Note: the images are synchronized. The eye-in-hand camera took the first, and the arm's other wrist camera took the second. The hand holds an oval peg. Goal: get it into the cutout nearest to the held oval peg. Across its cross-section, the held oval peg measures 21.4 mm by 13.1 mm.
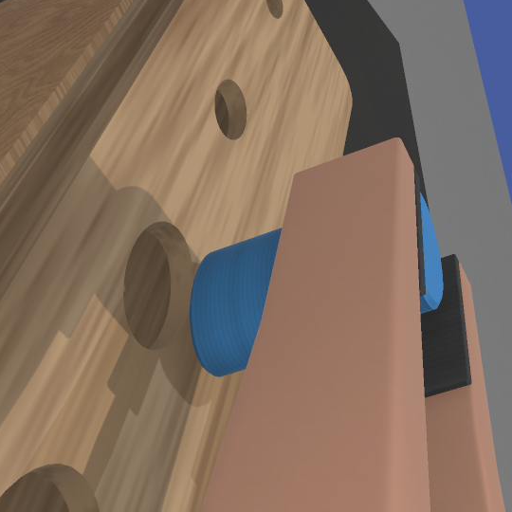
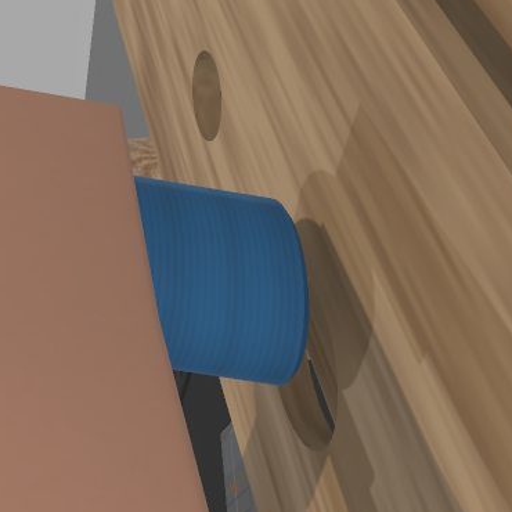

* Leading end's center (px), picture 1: (214, 312)
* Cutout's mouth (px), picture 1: (160, 282)
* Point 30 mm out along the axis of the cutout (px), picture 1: (361, 213)
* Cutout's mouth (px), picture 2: (300, 352)
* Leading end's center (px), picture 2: (280, 289)
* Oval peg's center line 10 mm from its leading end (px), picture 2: (174, 272)
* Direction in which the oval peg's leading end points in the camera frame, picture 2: [0.98, 0.17, 0.10]
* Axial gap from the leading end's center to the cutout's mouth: 4.0 mm
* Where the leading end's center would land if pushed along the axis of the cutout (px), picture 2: (321, 292)
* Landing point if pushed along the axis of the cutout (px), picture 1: (189, 320)

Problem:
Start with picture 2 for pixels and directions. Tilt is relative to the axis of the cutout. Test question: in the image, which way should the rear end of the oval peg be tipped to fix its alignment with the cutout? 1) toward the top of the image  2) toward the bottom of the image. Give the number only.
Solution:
2

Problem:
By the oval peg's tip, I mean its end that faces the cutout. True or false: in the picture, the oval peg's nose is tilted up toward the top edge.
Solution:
False

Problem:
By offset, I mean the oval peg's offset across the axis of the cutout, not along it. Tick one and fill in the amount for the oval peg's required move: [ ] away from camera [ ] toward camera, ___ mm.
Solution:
Away from camera, 4.8 mm

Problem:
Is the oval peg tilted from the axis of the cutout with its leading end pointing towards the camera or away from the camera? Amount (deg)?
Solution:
1 degree towards

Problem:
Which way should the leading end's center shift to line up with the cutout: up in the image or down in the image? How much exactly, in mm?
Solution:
5.7 mm down

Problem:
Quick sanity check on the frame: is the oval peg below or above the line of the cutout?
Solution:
Above
